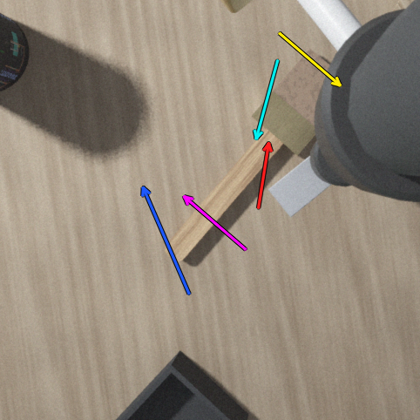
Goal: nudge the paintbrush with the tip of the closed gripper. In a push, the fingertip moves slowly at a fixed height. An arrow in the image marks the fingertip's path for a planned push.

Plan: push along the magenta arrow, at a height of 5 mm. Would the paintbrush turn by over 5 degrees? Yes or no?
Yes
